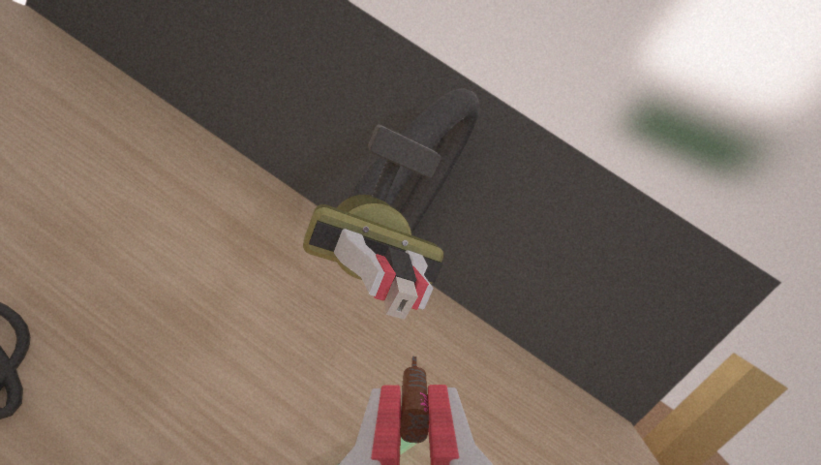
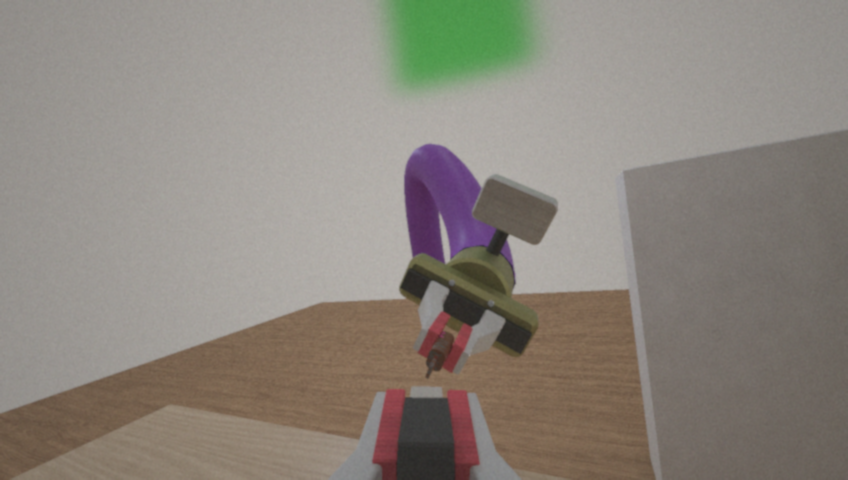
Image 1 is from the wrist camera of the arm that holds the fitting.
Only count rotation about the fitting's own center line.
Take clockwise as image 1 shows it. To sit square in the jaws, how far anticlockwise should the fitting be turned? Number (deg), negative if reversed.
+6
